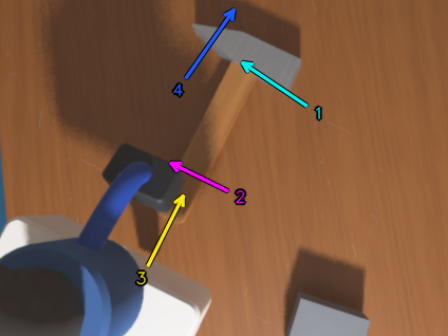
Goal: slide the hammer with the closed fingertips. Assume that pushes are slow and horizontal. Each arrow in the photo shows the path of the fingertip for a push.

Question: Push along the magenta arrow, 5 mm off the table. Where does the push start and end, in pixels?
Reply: From [227, 190] to [171, 163]

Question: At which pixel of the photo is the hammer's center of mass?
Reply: [249, 65]

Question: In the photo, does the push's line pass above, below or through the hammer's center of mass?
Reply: Below it

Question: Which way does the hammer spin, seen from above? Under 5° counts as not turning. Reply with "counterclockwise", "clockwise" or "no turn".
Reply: clockwise
